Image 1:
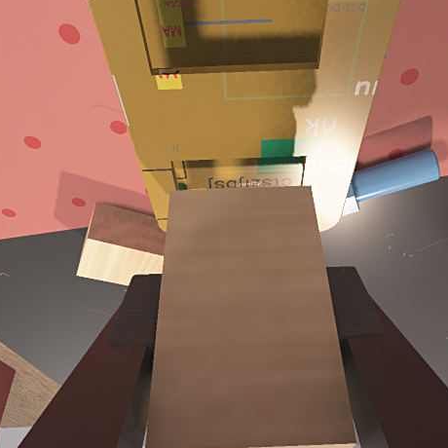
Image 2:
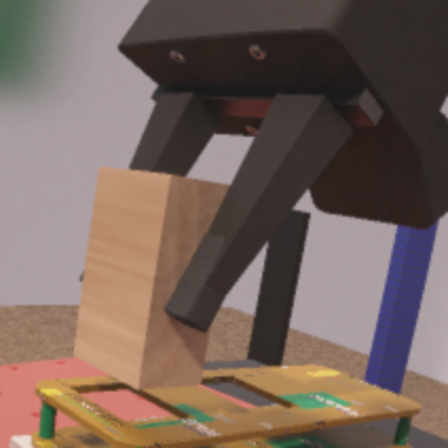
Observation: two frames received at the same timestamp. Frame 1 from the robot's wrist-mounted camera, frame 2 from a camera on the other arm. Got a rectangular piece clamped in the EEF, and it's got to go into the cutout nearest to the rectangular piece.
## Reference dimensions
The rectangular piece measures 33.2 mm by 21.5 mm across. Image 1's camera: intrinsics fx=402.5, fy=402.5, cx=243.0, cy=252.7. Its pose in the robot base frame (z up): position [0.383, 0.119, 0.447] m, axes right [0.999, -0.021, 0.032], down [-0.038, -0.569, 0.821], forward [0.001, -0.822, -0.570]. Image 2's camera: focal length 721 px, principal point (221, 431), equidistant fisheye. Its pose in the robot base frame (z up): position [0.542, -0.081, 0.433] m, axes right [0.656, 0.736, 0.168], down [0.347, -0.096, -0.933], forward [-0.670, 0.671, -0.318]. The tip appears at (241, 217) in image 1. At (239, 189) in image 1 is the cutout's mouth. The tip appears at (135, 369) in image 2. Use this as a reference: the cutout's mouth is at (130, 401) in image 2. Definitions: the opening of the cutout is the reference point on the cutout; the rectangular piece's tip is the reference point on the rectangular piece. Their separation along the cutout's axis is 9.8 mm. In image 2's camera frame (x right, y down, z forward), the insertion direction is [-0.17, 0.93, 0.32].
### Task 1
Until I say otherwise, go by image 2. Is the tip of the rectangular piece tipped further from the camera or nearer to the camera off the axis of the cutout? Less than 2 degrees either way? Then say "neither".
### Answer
neither
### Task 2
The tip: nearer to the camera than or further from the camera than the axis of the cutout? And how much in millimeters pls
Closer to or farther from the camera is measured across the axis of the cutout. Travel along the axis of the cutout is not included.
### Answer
0.2 mm nearer
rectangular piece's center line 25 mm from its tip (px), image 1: (245, 304)
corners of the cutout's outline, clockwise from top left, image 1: (170, 161), (306, 155), (298, 213), (183, 218)
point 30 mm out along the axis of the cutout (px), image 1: (243, 285)
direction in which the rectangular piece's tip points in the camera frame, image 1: [-0.03, -0.82, 0.57]
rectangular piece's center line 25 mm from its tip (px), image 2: (147, 283)
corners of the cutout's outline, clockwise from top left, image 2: (68, 386), (128, 382), (196, 418), (132, 425)
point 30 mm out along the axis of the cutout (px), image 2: (144, 300)
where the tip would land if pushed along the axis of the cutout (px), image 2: (130, 402)
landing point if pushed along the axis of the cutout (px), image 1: (240, 189)
